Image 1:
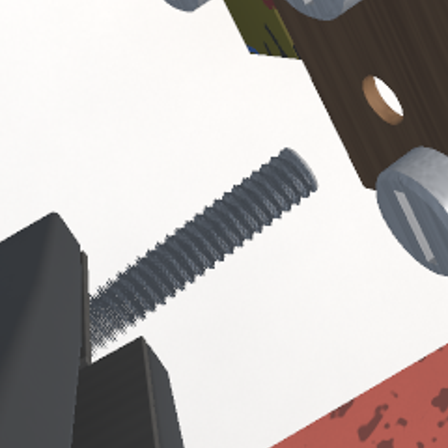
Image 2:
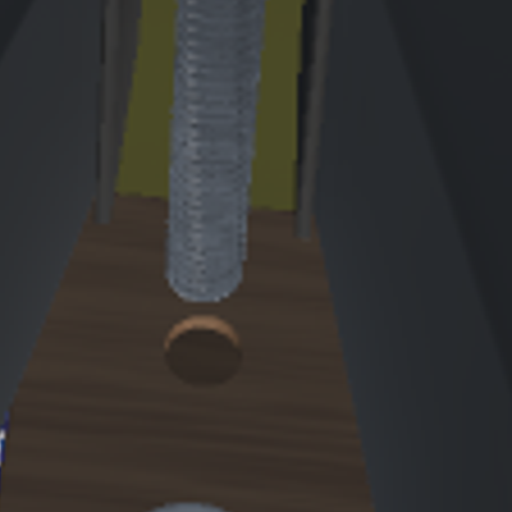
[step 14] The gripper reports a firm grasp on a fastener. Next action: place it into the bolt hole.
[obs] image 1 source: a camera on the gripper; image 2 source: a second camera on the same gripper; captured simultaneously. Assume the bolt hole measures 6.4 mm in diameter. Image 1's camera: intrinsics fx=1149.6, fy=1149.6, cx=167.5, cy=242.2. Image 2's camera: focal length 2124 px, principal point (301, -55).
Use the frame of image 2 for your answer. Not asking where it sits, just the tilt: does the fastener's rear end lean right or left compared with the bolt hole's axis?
left

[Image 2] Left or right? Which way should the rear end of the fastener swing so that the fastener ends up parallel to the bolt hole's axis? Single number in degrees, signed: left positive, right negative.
-2.8

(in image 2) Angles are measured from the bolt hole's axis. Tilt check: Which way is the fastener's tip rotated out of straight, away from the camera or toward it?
The tip is rotated 3.9° toward the camera.

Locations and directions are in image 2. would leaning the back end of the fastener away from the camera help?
no
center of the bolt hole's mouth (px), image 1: (382, 100)
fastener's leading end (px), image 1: (302, 168)
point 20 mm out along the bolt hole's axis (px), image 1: (242, 202)
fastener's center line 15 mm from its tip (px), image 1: (192, 250)
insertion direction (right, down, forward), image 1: [0.79, -0.57, 0.23]
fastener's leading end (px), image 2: (204, 273)
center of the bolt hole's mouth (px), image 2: (204, 351)
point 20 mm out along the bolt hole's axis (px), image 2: (224, 219)
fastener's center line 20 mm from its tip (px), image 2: (214, 107)
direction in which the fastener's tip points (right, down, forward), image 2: [-0.07, 0.69, 0.72]
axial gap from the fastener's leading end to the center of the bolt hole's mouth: 12 mm
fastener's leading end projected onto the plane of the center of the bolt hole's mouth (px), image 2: (193, 350)
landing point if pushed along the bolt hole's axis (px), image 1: (385, 107)
